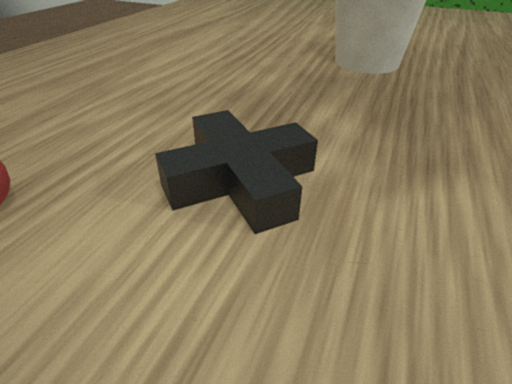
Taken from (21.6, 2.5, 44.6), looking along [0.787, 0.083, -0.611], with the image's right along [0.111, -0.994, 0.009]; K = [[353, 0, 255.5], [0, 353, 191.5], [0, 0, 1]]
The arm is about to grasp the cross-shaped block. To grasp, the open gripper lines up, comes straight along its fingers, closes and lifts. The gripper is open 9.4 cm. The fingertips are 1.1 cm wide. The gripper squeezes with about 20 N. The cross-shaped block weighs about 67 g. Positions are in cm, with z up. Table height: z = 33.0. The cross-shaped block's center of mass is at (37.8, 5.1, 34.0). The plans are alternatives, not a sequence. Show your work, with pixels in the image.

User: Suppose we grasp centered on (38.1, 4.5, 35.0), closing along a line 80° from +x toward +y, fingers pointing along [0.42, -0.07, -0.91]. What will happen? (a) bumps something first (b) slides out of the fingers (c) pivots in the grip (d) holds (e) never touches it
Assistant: Open fingertips: (172, 132) and (339, 158)
Their height above the table: 2.0 cm
Way in: clear.
The fingers overlap it by 0.3 cm from their tips.
They meet a corner or a slope.
That's too steep for friction to hold.
Answer: b

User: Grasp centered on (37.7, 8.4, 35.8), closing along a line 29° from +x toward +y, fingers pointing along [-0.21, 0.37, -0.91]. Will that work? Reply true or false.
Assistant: Open fingertips: (160, 98) and (202, 179)
Their height above the table: 2.8 cm
Way in: clear.
Between the pads: nothing. They close 0.5 cm short of it.
Answer: false

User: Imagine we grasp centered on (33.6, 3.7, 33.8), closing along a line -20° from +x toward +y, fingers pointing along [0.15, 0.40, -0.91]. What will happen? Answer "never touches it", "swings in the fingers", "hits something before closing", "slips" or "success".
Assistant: Open fingertips: (198, 296) and (294, 168)
Their height above the table: 0.8 cm
Way in: a finger hits the cross-shaped block at (305, 143).
Answer: hits something before closing

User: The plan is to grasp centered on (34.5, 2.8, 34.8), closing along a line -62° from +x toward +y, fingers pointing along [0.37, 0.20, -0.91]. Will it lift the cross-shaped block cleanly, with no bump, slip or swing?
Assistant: Open fingertips: (175, 215) and (364, 170)
Their height above the table: 1.8 cm
Way in: clear.
The fingers overlap it by 0.4 cm from their tips.
Width at the pads: 2.4 cm
Once gripped, the pads press on it about 5° from head-on.
Weight: about 67 g
Center of mass: (239, 162)
The pads can hold that.
Answer: Yes
